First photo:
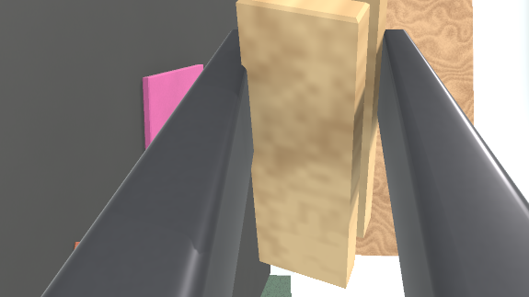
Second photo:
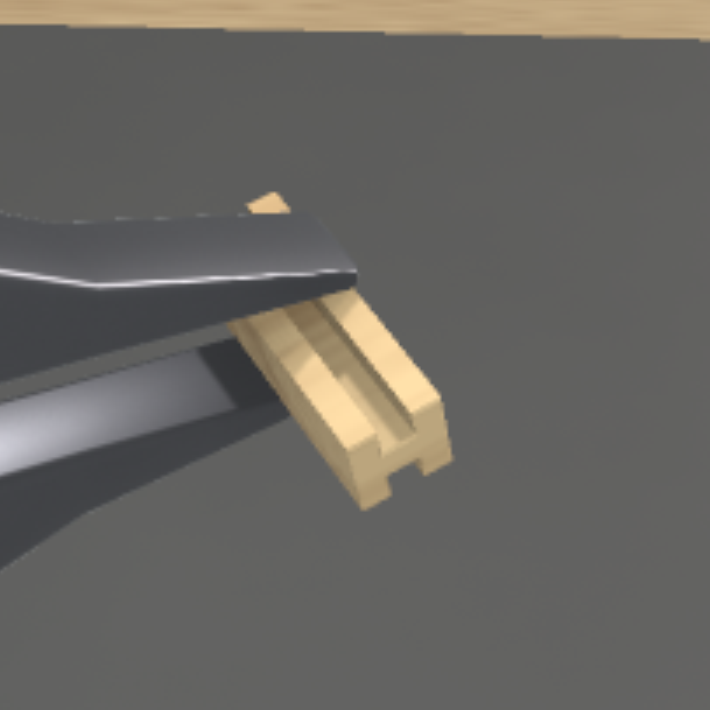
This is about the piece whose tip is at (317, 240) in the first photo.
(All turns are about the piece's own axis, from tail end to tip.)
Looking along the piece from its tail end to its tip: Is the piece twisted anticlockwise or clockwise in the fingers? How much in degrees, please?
20 degrees clockwise

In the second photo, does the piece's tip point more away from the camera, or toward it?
toward

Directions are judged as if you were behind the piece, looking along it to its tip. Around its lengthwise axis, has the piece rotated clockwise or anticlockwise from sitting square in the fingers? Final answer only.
clockwise

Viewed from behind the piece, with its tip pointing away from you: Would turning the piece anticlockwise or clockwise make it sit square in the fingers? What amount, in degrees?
20 degrees anticlockwise

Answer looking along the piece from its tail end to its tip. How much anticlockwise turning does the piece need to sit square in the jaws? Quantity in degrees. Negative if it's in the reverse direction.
20
